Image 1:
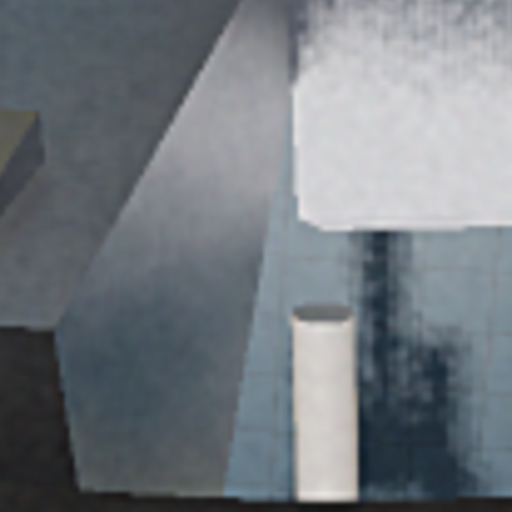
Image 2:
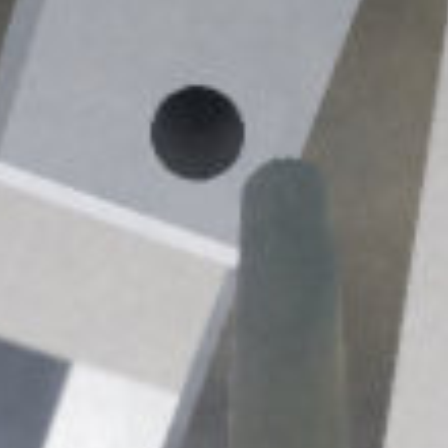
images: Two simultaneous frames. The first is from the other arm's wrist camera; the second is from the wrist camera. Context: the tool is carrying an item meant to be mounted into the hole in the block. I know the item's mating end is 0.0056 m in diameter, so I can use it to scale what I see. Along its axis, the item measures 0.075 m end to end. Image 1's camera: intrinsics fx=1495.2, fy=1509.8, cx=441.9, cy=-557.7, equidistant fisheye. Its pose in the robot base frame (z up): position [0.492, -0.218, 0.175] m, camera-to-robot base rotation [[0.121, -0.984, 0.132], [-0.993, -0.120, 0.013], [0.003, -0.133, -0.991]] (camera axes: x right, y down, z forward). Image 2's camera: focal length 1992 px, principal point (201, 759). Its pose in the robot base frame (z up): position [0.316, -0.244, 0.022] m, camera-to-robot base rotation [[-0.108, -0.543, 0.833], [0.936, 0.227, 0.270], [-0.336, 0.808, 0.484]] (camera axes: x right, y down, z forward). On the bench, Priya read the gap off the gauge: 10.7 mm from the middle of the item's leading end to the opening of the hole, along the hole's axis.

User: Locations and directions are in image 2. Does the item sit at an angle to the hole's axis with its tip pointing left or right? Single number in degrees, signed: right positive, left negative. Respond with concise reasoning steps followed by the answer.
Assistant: Tip at (287, 204)
30 mm back along its center line: (288, 421)
If it were straight, that would be at (280, 393)
The difference has a component of 8.5 px right
At about 21.4 px/mm, that's 8.5 / 21.4 = 0.4 mm
Its rear end leans asin(0.4 / 30) = 1° that way, so its tip points left
Answer: -1
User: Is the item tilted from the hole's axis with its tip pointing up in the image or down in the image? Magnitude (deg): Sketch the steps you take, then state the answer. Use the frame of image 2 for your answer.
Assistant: Tip at (287, 204)
30 mm back along its center line: (288, 421)
If it were straight, that would be at (280, 393)
The difference has a component of 28.4 px down in the image
At about 20.14 px/mm, that's 28.4 / 20.14 = 1.4 mm
Its rear end leans asin(1.4 / 30) = 3° that way, so its tip points up in the image
Answer: 3° up
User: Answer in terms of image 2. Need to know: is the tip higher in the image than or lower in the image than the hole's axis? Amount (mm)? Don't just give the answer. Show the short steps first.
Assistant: Tip at (287, 204), hole at (197, 133)
Gap along the axis ≈ 10.7 mm
Pushed straight in, it lands at (289, 155)
Its miss has a component of 20.2 px down in the image
Scale that way ≈ 15.87 px/mm
Offset = 20.2 / 15.87 = 1.3 mm
Answer: 1.3 mm lower
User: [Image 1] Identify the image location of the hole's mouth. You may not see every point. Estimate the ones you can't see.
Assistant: (386, 205)
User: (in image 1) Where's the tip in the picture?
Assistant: (323, 313)
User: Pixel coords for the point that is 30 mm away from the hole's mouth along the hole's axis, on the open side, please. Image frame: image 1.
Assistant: (399, 499)
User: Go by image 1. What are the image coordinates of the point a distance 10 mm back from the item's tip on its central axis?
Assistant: (325, 412)
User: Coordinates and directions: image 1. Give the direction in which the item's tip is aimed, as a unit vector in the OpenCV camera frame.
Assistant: [0.00, -0.98, 0.21]
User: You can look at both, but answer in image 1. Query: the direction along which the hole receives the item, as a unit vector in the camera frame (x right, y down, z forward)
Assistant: [-0.03, -0.99, 0.17]
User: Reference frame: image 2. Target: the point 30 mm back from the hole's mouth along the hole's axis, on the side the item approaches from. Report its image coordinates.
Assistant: (168, 289)
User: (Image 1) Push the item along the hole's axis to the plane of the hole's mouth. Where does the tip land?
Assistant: (317, 203)
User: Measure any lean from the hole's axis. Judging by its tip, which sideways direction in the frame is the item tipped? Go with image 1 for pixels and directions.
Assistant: Right
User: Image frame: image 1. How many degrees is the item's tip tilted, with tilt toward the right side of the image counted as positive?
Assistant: 2°
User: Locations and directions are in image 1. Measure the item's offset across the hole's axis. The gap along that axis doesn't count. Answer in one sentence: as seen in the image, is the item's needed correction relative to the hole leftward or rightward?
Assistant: Its needed correction is rightward.
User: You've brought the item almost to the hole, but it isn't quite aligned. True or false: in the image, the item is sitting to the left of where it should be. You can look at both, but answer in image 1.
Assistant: True
